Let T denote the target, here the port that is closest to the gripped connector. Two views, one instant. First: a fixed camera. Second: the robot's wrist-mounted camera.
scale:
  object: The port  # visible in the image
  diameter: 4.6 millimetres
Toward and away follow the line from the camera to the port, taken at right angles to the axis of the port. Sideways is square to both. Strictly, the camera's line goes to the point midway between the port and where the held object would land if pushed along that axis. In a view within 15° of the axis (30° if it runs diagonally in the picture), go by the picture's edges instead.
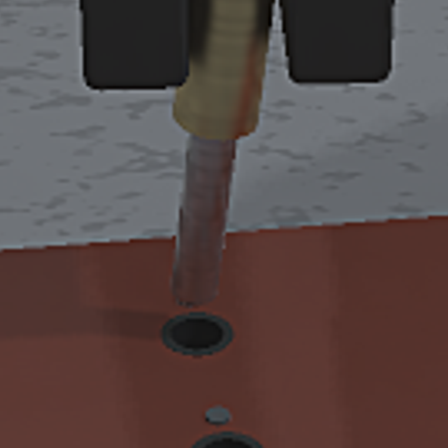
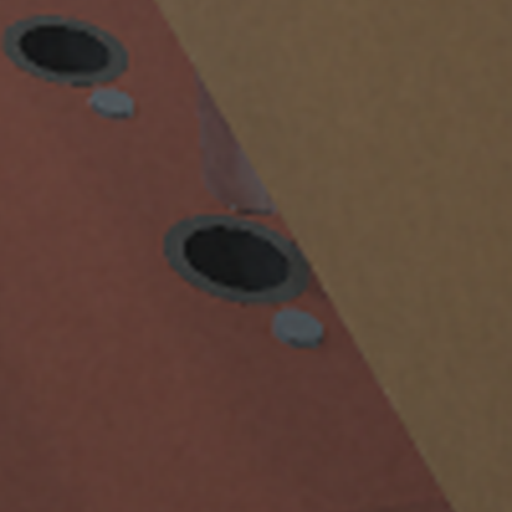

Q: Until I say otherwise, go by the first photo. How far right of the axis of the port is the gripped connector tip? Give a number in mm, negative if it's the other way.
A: -0.3

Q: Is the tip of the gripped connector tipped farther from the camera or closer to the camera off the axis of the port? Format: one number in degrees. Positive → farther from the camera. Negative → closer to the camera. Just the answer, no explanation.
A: 0

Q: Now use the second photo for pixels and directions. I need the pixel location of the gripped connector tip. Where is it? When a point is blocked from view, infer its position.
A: [251, 195]

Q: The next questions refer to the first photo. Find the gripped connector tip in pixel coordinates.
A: [193, 296]

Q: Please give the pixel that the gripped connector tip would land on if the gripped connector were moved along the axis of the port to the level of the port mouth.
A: [193, 329]

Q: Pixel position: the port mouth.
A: [197, 334]

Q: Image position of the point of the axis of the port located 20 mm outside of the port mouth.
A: [197, 136]

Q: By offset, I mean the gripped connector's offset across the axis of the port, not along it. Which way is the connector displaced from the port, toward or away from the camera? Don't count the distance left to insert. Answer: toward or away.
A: away

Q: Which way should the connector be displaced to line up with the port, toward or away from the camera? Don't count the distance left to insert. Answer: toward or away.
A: toward

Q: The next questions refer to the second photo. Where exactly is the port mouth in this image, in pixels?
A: [236, 259]

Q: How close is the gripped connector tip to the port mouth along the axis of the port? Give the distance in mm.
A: 3.5 mm

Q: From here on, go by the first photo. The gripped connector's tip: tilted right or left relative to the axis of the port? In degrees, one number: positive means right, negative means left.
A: -6

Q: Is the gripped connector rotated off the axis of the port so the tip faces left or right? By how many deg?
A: Left, 6 degrees

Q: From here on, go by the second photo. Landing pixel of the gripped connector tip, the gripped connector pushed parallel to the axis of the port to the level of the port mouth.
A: [249, 268]

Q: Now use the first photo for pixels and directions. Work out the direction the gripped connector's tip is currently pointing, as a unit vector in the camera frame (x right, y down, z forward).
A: [-0.16, 0.80, 0.57]

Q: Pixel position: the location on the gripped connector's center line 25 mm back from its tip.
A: [224, 42]
